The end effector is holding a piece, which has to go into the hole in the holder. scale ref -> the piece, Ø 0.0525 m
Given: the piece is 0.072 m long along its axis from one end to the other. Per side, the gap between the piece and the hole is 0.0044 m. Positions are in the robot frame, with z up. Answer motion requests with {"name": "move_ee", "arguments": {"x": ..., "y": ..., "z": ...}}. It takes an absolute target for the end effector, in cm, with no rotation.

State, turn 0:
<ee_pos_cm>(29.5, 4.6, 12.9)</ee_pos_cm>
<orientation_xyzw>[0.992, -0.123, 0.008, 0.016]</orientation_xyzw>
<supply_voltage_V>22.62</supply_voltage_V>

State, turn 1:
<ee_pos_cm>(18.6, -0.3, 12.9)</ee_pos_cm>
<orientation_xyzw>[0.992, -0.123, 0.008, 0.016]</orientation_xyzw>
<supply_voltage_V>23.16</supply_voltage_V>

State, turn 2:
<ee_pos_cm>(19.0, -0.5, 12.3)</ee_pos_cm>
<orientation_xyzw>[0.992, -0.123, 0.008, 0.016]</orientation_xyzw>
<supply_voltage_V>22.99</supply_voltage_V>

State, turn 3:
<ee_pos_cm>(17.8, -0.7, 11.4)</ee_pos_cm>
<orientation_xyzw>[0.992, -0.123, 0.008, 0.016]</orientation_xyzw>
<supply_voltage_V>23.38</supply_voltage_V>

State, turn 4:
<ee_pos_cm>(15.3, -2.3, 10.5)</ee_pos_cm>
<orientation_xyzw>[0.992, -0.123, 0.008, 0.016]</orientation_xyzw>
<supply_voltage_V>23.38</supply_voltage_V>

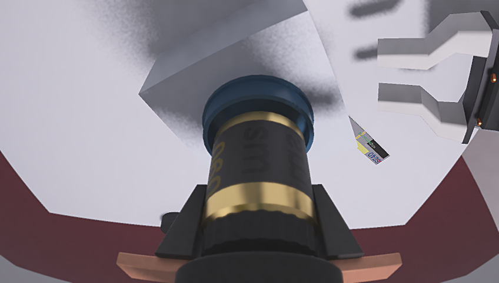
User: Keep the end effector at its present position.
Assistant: {"name": "move_ee", "arguments": {"x": 15.3, "y": -2.3, "z": 10.5}}
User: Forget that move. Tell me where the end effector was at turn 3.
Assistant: (17.8, -0.7, 11.4)
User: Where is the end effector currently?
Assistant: (15.3, -2.3, 10.5)
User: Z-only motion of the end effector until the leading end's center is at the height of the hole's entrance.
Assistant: {"name": "move_ee", "arguments": {"x": 15.3, "y": -2.3, "z": 10.0}}
